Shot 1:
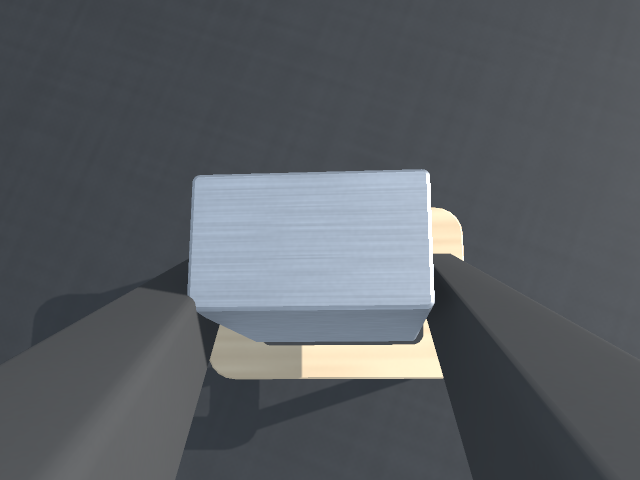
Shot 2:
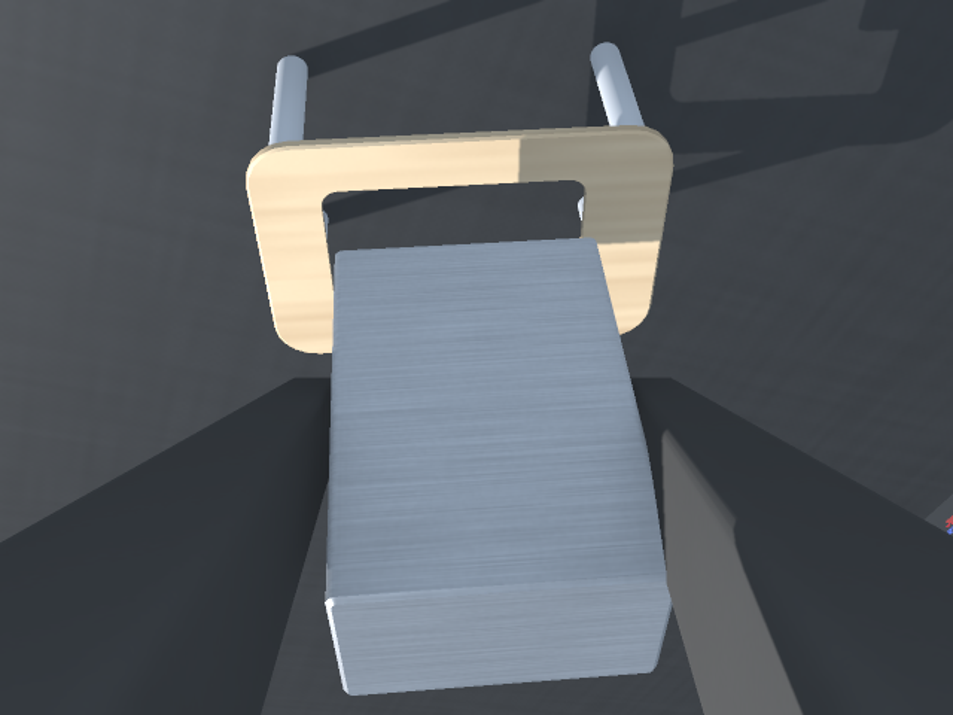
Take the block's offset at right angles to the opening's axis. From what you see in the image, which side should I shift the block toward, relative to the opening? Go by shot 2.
The left
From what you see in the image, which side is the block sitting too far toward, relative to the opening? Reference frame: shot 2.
The right
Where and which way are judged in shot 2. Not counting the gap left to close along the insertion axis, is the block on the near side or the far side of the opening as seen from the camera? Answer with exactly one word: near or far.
near
